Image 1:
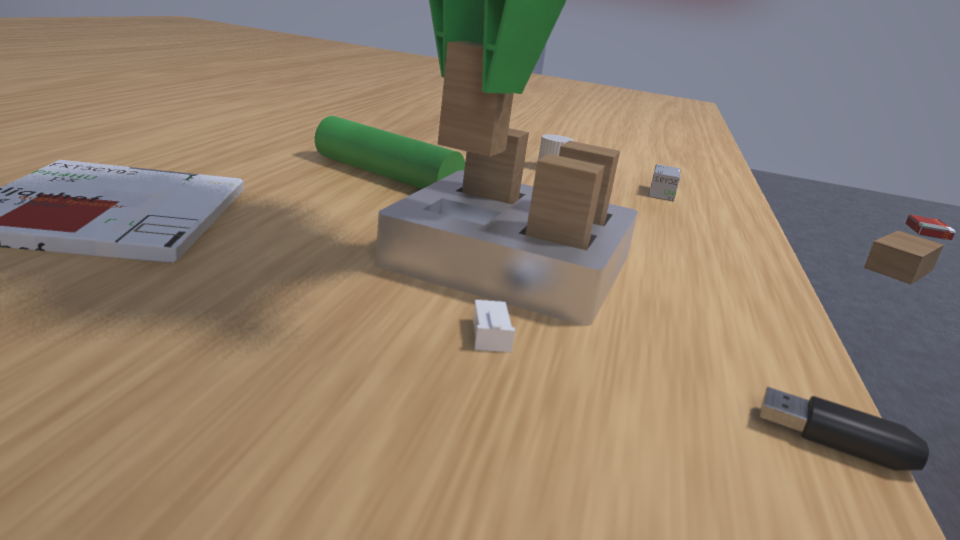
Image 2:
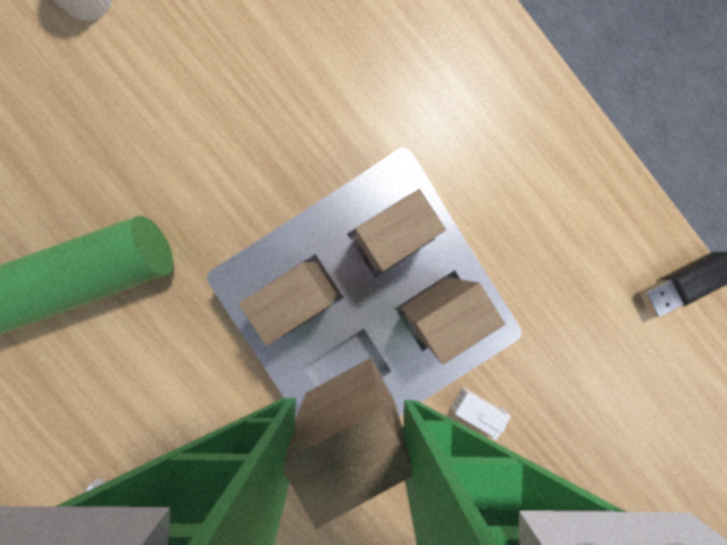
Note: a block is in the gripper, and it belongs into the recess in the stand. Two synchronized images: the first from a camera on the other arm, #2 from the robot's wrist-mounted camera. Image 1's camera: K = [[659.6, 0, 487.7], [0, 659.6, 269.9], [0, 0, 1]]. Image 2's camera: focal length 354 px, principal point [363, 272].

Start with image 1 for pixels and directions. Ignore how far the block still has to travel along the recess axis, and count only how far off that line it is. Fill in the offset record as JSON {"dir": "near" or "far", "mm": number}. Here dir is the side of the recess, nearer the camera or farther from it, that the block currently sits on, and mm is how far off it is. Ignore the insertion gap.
{"dir": "near", "mm": 1.1}
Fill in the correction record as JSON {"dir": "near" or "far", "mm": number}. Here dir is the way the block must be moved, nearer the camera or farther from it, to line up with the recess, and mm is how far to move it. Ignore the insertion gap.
{"dir": "far", "mm": 1.1}
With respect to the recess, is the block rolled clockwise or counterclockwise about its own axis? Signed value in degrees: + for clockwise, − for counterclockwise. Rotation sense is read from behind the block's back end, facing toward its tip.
4.4
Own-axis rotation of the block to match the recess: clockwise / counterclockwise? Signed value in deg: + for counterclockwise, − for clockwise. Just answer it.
4.4
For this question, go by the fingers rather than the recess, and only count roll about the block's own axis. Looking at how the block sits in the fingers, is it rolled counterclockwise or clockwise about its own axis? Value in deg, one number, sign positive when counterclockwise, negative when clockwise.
29.9
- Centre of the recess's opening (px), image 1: [462, 211]
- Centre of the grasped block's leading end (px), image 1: [471, 147]
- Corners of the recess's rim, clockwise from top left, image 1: [422, 209], [442, 198], [501, 212], [484, 225]
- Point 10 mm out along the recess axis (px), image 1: [465, 187]
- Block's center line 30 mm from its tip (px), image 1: [481, 68]
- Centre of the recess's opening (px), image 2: [347, 369]
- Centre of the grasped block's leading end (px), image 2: [350, 396]
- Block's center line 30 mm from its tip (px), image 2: [348, 448]
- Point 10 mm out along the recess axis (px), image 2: [347, 378]
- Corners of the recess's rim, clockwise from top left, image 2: [303, 367], [363, 328], [391, 371], [331, 410]
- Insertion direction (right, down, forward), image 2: [-0.03, -0.03, 1.00]
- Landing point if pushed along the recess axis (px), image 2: [350, 369]
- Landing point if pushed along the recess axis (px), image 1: [464, 212]
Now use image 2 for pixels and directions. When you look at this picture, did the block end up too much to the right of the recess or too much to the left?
right
